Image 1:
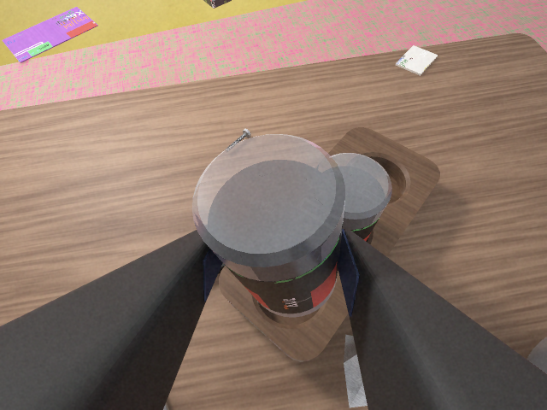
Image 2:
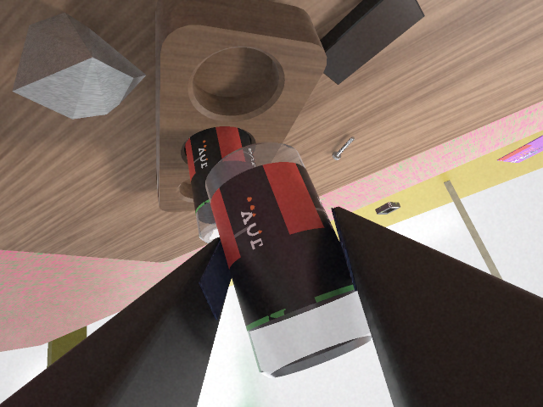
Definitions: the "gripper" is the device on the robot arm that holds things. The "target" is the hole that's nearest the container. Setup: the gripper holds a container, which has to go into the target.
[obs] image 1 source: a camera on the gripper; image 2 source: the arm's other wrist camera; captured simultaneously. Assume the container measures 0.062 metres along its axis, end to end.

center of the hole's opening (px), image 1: [289, 287]
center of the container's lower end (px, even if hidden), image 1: [292, 272]
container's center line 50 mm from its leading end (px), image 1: [273, 213]
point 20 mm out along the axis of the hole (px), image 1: [289, 276]
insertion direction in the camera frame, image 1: [0.05, 0.48, 0.87]
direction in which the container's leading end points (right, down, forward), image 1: [0.15, 0.49, 0.86]
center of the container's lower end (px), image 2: [252, 170]
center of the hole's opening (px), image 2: [237, 89]
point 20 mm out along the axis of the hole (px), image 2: [247, 127]
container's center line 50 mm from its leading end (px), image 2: [304, 311]
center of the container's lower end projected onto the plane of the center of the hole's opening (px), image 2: [231, 84]
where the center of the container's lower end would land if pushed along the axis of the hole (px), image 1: [292, 294]
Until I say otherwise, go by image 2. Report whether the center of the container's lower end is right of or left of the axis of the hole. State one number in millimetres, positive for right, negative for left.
-2.2
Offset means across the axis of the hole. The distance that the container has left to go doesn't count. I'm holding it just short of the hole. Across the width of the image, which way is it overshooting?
To the left.
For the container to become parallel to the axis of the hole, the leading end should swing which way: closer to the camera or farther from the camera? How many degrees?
closer, 0.8°
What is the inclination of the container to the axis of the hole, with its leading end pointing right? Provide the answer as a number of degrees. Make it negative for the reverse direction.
-5.8
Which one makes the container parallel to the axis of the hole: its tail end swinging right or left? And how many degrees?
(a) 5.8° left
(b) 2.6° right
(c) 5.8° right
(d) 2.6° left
a
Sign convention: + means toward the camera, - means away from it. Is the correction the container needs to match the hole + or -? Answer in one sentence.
The correction is -.
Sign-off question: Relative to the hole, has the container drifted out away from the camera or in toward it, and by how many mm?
In toward the camera, 3.4 mm
